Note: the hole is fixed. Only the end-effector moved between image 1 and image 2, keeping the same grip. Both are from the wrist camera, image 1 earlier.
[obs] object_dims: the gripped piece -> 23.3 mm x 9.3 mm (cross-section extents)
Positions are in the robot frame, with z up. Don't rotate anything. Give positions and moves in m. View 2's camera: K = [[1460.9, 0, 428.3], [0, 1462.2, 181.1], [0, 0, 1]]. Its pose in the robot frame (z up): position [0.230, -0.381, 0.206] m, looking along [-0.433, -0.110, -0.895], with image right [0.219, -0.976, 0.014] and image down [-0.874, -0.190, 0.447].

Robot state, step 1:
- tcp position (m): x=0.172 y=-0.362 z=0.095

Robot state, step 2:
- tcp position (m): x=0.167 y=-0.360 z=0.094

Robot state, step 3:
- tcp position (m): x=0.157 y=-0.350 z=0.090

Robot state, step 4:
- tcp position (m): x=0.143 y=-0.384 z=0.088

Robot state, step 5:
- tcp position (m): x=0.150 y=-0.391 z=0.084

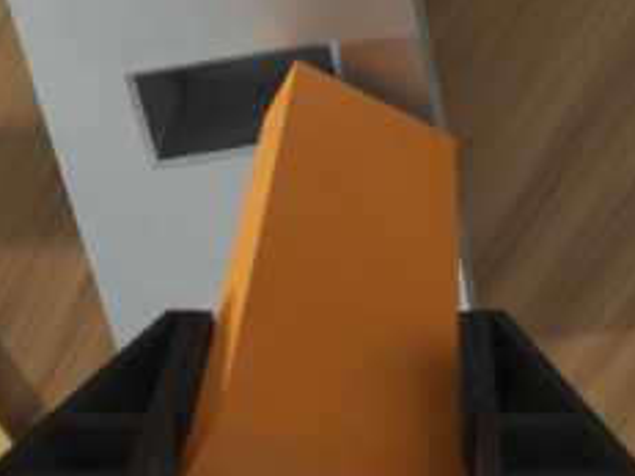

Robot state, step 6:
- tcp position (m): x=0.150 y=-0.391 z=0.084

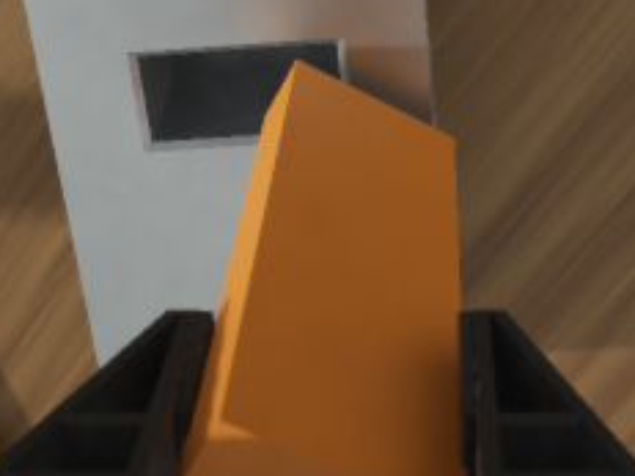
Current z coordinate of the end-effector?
0.084

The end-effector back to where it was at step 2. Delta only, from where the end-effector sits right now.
x=0.017 y=0.031 z=0.010
